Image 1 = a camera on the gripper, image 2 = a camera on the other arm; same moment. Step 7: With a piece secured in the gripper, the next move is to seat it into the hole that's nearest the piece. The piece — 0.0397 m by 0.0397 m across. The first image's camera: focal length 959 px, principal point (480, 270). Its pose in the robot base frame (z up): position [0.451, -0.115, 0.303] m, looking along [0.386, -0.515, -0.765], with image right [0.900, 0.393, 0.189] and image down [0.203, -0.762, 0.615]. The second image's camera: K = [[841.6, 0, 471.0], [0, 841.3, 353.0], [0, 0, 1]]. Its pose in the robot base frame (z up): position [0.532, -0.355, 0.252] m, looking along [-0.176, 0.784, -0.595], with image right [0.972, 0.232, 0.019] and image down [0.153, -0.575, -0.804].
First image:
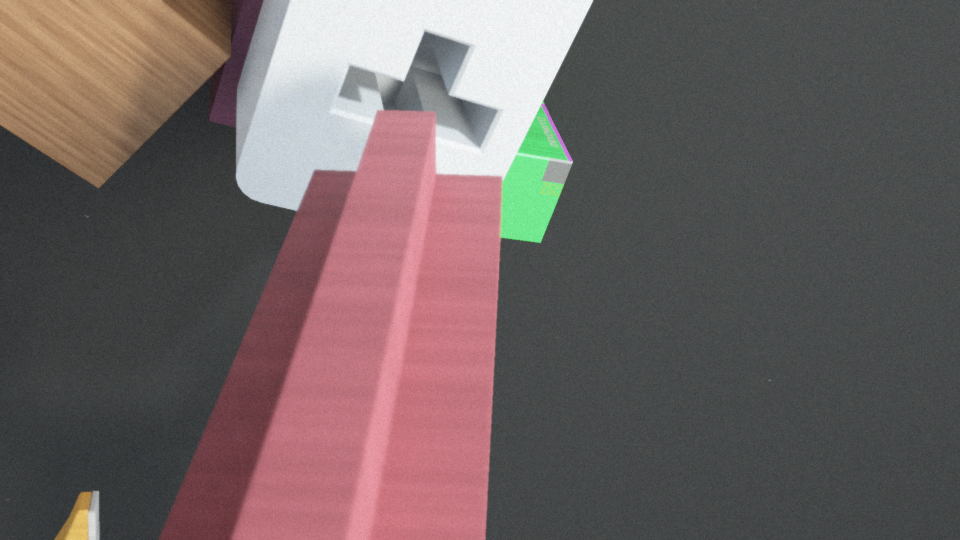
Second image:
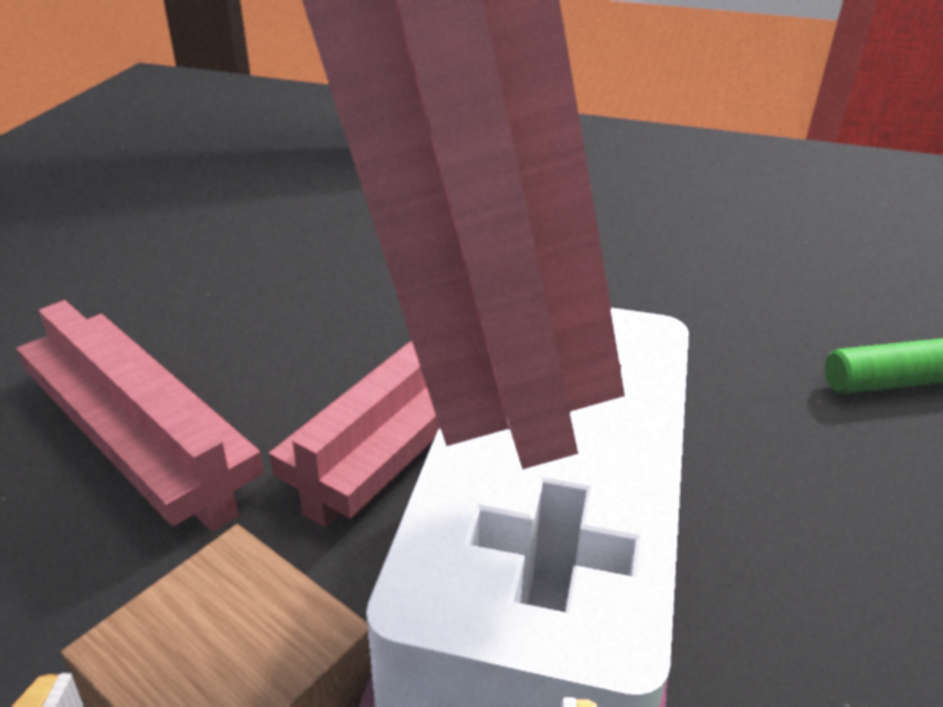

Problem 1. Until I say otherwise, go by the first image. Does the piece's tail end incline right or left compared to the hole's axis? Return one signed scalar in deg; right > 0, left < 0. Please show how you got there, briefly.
Tip at (408, 197)
50 mm back along its center line: (377, 337)
If it were straight, that would be at (447, 357)
The difference has a component of 61.1 px left
At about 5.83 px/mm, that's 61.1 / 5.83 = 10.5 mm
Its tail end leans asin(10.5 / 50) = 12° that way, so its tip points right
Final answer: -12

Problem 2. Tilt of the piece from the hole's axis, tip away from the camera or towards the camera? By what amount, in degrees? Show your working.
Tip at (408, 197)
50 mm back along its center line: (377, 337)
If it were straight, that would be at (447, 357)
The difference has a component of 30.9 px towards the camera
At about 4.23 px/mm, that's 30.9 / 4.23 = 7.3 mm
Its tail end leans asin(7.3 / 50) = 8° that way, so its tip points away from the camera
Final answer: away, 8°

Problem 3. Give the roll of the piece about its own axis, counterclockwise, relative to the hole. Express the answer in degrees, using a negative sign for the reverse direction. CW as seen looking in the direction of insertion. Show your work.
Across its tip, its midline runs from (316, 194) to (501, 200)
Matched to the hole, that would run from (320, 162) to (494, 231)
So it's rolled about 22° counterclockwise
Final answer: +22

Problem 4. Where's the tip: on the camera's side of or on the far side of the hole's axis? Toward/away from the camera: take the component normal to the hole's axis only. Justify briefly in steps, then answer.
The first image: tip at (408, 197), hole at (418, 111)
The second image: tip at (530, 406), hole at (553, 539)
Let g be the gap along the axis, d the offset away from the first image's camera, and s the offset to the right in the first image
s ≈ -7.1 mm
In the first image it looks 17.0 mm out along the axis: 0.5 g + 0.87 d + 0.03 s = 17.0
In the second image it looks 27.5 mm out along the axis: 0.66 g - 0.65 d + 0.37 s = 27.5
Solving: g = 41.6 mm, d = -4.1 mm
Final answer: camera's side
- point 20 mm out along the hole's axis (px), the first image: (430, 152)
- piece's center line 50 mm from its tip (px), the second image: (478, 196)
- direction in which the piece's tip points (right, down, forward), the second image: [0.23, 0.82, 0.53]
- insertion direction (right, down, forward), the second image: [-0.02, 0.80, 0.59]
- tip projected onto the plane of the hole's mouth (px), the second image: (520, 534)
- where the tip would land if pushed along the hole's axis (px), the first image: (386, 103)
